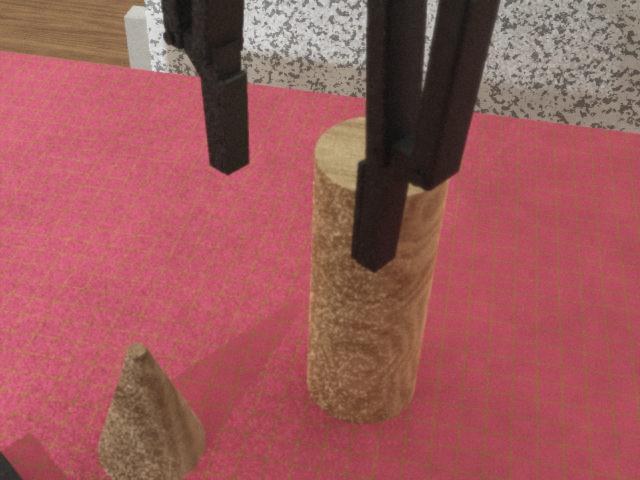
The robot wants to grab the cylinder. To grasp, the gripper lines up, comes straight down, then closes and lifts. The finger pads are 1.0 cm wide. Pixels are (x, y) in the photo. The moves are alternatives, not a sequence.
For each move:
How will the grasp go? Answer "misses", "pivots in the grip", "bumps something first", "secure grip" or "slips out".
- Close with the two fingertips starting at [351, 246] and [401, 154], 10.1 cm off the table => secure grip
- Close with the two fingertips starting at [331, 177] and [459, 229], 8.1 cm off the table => slips out
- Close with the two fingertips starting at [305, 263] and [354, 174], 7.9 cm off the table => slips out
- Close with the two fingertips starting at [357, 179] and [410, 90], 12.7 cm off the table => misses
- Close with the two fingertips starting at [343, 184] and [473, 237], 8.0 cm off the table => slips out
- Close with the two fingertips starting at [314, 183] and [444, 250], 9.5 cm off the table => secure grip
